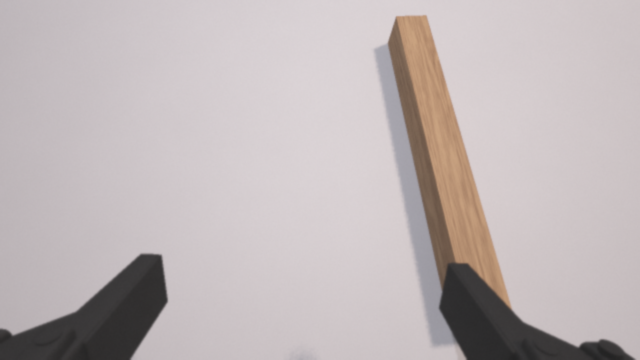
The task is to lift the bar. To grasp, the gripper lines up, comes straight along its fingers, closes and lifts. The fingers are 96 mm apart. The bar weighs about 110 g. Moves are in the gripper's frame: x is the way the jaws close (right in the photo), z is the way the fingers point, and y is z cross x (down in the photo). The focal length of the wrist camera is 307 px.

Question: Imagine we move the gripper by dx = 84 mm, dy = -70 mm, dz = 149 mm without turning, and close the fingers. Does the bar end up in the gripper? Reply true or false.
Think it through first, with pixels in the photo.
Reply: Open fingertips: [362, 75] and [490, 81]
Their height above the table: 33 mm
Way in: clear.
The fingers overlap it by 3 mm from their tips.
Width at the pads: 26 mm
Once gripped, the pads press on it about 10° from head-on.
Weight: about 110 g
Center of mass: [436, 150]
The pads can hold that.
Answer: true

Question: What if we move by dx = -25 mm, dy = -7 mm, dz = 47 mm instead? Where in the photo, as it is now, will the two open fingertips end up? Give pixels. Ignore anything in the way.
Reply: [154, 203] and [356, 210]

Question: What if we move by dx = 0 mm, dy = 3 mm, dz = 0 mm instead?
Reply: [166, 286] and [441, 293]

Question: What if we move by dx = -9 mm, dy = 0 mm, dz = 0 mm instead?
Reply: [137, 277] and [416, 285]

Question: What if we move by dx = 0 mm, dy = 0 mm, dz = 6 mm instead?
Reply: [173, 267] and [436, 275]

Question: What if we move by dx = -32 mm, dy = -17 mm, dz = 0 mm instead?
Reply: [59, 230] and [357, 239]

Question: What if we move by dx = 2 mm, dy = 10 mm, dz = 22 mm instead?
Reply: [197, 265] and [423, 271]

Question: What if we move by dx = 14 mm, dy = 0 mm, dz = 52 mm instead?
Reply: [241, 215] and [430, 221]

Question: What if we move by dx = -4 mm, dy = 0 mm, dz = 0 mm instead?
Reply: [154, 278] and [432, 285]
